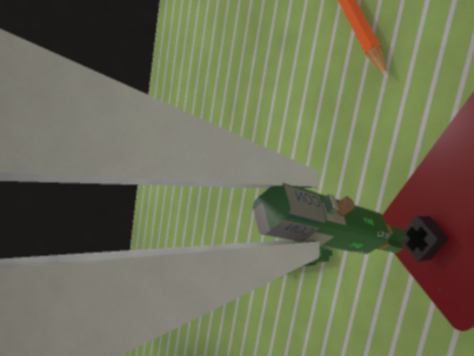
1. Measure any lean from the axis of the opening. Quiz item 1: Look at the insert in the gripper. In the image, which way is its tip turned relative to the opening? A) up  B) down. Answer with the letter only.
B

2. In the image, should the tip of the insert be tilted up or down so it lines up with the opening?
up

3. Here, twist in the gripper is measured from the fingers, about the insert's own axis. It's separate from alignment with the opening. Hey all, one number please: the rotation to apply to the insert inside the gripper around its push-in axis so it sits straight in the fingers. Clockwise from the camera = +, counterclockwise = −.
30.8°

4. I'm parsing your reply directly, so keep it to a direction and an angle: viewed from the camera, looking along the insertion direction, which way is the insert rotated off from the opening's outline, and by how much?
clockwise 14.7°

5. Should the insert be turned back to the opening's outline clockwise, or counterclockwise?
counterclockwise

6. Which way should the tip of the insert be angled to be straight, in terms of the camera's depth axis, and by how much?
Toward the camera, 5.2°

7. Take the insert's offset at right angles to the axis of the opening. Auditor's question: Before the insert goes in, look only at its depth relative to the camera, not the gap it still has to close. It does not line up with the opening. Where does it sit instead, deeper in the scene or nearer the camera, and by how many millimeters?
Nearer the camera, 6 mm

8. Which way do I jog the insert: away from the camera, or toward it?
away

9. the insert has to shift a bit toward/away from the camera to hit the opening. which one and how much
away, 6 mm
